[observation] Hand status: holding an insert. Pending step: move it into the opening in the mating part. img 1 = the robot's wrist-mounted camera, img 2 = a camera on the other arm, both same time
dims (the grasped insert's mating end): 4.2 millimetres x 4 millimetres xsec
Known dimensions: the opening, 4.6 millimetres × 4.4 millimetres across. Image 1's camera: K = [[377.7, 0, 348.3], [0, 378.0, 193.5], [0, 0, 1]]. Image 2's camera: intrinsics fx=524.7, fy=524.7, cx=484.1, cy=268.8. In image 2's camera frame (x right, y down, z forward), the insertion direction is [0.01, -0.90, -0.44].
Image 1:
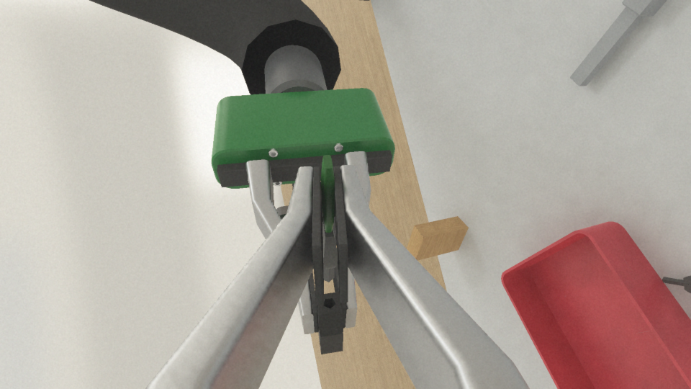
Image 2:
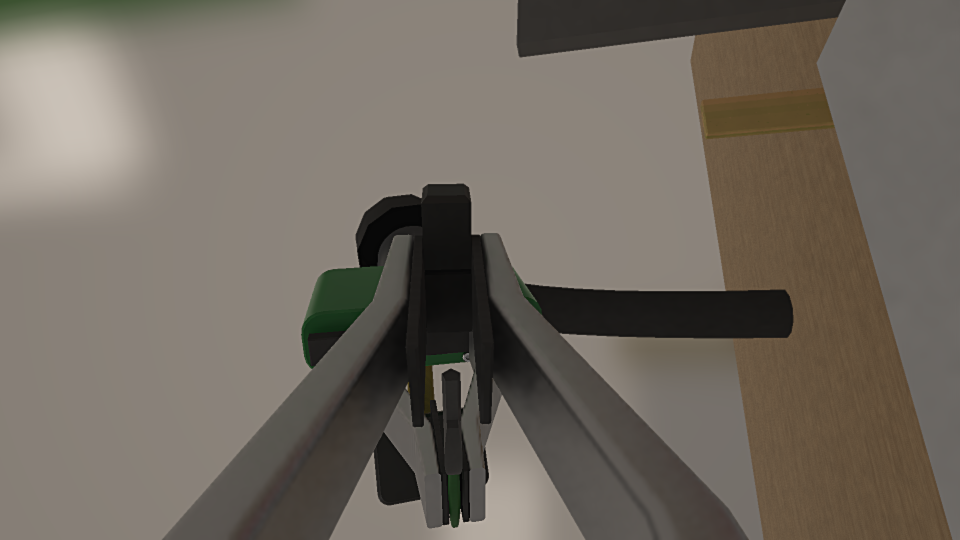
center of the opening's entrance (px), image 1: (329, 303)
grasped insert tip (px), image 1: (328, 277)
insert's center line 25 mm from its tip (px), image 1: (328, 234)
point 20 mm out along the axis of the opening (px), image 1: (328, 268)
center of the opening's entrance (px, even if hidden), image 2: (449, 321)
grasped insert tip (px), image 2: (451, 375)
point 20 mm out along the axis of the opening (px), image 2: (451, 397)
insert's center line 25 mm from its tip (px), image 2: (453, 449)
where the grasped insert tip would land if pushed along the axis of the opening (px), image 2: (449, 328)
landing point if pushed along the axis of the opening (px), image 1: (328, 297)
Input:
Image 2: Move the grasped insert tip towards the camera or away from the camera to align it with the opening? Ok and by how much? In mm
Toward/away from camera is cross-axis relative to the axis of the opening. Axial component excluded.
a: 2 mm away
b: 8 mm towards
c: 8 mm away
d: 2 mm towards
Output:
a
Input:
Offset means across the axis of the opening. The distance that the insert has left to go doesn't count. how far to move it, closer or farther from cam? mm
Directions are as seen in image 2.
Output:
farther, 2 mm
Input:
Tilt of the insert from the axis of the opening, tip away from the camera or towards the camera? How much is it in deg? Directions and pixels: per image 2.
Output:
8° towards
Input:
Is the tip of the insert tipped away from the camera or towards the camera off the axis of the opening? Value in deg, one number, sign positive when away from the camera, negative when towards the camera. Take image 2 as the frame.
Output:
-8
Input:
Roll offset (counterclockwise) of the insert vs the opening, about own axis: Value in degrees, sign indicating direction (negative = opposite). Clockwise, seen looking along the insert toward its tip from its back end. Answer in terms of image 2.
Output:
0
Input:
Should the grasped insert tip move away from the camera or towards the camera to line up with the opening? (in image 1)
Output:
towards
